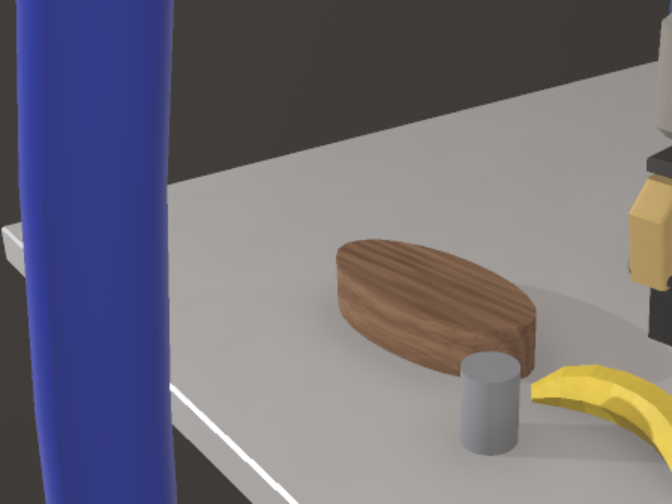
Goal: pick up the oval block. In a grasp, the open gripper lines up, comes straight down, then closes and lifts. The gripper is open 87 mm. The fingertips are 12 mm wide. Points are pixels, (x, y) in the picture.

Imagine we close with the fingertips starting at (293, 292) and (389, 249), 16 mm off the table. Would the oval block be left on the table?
Yes
